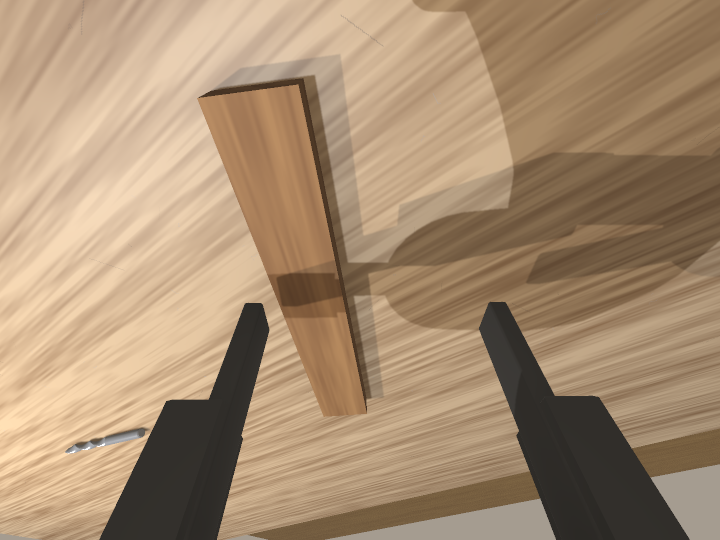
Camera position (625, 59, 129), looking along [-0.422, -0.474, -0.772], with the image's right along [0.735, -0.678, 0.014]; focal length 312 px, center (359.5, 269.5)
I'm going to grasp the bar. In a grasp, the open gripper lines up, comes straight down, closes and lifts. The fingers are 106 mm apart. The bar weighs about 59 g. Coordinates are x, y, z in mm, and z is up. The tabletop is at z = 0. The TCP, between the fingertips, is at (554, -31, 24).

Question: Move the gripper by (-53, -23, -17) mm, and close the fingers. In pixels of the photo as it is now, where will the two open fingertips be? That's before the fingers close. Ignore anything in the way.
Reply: (250, 351) and (416, 350)

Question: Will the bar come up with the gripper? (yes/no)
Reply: yes

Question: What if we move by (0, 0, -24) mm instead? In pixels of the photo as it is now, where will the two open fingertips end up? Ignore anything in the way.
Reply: (276, 282) and (468, 282)
